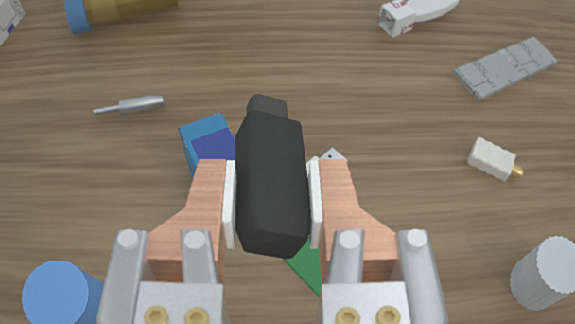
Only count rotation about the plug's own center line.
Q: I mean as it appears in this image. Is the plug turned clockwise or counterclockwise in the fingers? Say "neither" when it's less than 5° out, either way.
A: clockwise
